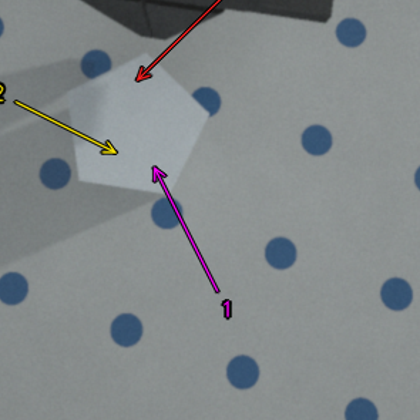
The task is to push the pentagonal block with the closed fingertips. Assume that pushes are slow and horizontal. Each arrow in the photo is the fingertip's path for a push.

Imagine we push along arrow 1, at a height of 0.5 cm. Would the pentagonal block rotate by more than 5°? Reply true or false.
false
